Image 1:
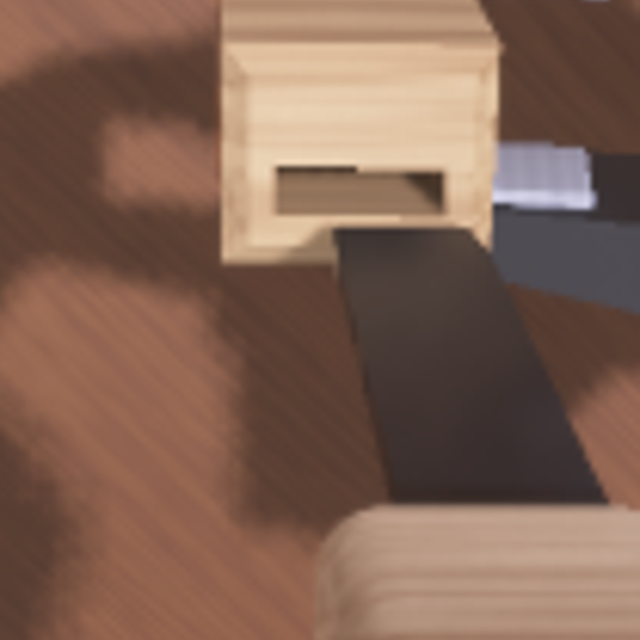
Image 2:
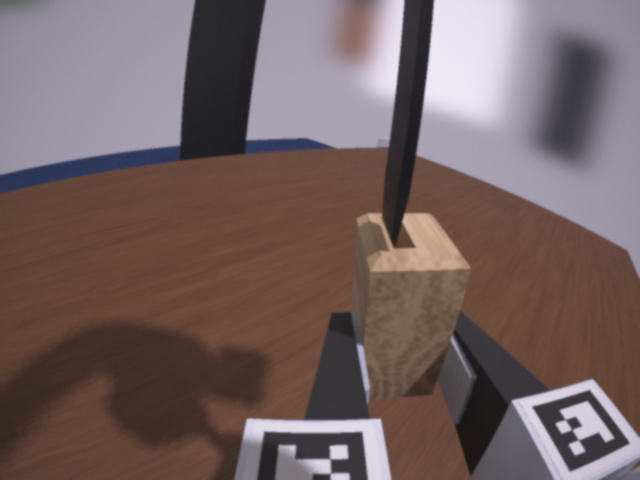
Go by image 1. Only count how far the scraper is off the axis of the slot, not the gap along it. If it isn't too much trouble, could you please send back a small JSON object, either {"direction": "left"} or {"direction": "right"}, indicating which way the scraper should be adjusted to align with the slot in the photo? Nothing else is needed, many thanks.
{"direction": "left"}

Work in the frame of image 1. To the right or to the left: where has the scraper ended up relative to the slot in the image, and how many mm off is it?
To the right, 2 mm

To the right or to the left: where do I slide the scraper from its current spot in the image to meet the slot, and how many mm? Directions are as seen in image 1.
To the left, 2 mm

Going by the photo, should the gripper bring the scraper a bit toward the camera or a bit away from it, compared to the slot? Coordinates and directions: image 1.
A bit toward the camera, 3 mm.

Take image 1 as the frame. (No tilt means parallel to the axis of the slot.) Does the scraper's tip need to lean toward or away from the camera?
It needs to lean toward the camera.

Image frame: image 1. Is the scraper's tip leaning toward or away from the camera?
It's leaning away from the camera.

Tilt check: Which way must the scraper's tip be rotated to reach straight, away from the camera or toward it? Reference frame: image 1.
The tip must be rotated 4° toward the camera.

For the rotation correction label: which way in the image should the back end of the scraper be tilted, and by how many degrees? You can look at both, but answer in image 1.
Left, 2°

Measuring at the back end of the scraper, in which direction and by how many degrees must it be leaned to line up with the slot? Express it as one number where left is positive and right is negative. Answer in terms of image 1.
+2°
